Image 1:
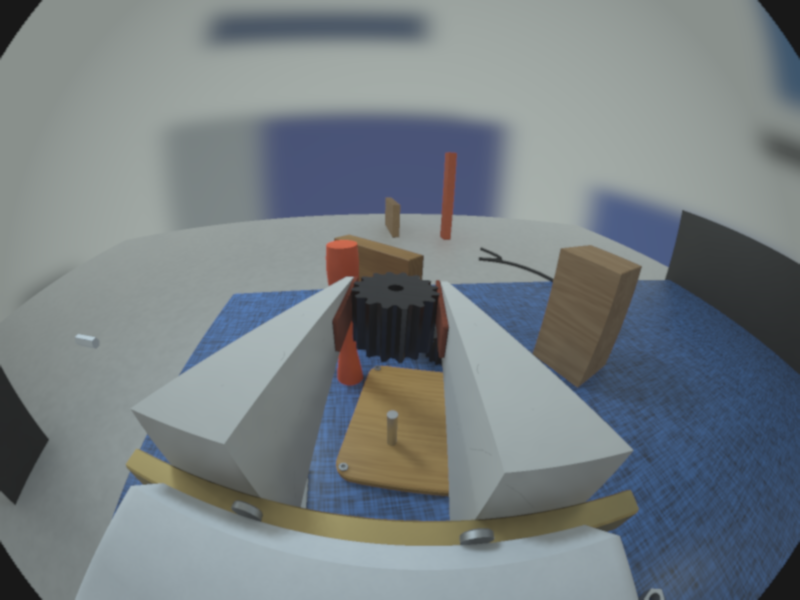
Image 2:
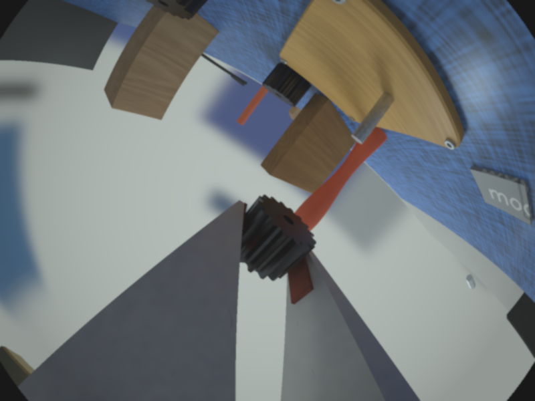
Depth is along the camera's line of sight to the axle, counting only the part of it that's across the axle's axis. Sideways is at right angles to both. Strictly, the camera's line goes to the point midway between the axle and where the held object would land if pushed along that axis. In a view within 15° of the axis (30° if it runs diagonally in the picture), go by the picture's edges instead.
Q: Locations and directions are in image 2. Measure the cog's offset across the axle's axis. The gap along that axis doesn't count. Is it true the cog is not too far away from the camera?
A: No
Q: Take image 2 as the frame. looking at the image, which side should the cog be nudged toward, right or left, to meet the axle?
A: right
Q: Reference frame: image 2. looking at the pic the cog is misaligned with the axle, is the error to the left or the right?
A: to the left
